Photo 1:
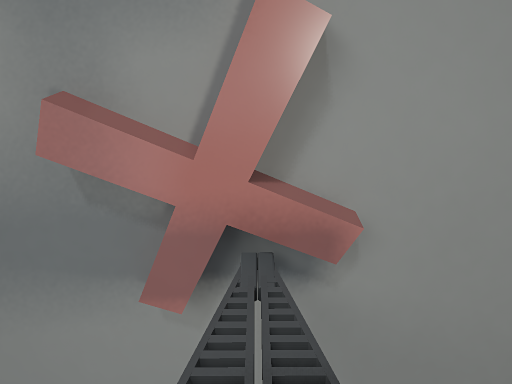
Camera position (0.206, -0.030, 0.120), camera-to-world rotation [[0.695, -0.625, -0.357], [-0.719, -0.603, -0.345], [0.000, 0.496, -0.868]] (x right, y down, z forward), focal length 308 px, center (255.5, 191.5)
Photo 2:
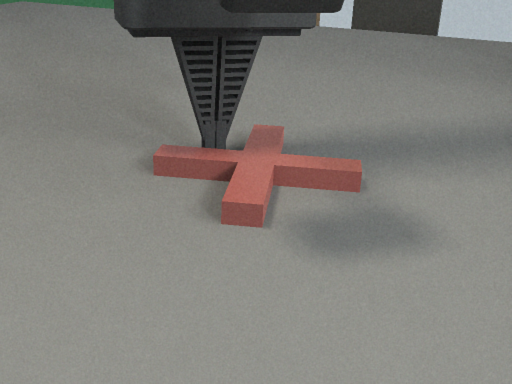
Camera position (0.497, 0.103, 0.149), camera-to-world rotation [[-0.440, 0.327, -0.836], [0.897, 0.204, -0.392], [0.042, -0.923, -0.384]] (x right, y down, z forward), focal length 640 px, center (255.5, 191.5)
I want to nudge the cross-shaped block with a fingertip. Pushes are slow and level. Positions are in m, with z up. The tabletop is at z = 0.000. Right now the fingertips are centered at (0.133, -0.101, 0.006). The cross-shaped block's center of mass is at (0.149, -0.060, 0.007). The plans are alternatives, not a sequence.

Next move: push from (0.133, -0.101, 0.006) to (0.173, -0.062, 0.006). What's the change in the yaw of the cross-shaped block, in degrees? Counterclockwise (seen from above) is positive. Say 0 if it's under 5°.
29

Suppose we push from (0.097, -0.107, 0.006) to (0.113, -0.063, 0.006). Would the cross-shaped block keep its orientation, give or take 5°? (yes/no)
no

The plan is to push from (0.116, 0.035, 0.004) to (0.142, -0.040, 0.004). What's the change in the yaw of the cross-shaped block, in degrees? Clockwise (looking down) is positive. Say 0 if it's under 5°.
0

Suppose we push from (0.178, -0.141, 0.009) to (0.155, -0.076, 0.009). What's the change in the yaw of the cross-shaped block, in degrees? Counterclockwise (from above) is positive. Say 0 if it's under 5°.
0

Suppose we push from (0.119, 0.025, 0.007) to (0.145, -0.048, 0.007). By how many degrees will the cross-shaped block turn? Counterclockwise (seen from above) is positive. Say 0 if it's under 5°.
0

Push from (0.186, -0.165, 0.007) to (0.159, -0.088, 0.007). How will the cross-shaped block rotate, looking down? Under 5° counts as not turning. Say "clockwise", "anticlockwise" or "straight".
straight

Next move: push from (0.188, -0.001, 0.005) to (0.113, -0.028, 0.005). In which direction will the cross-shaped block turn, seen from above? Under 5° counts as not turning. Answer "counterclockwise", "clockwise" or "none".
counterclockwise

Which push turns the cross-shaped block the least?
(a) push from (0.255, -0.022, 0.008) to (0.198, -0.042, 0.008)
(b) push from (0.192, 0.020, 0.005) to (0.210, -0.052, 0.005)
(a)

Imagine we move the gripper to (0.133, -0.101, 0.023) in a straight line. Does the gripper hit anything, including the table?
No

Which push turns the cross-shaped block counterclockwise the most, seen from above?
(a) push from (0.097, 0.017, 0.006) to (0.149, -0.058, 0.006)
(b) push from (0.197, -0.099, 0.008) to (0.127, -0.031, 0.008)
(b)
